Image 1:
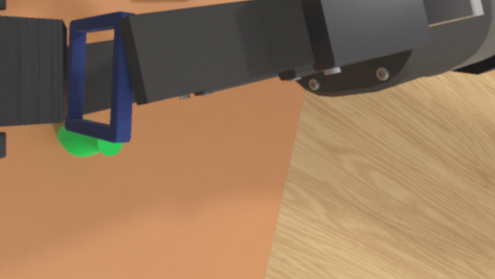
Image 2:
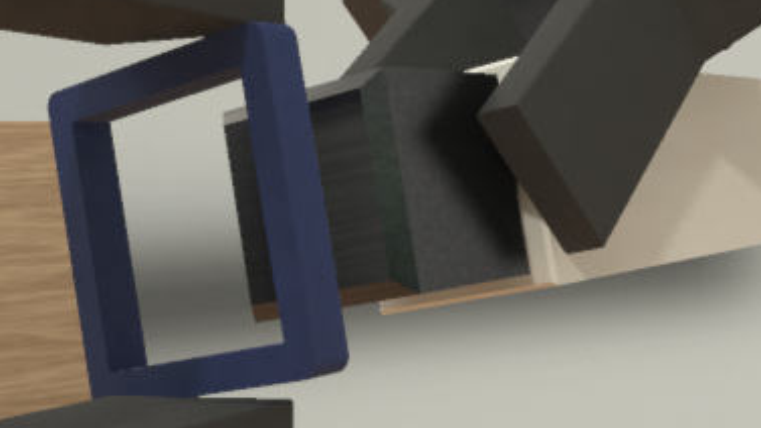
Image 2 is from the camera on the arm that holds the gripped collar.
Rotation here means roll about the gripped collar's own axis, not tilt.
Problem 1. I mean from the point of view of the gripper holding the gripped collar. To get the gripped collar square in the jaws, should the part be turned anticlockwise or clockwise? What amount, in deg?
clockwise, 8°
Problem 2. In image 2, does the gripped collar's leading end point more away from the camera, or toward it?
away
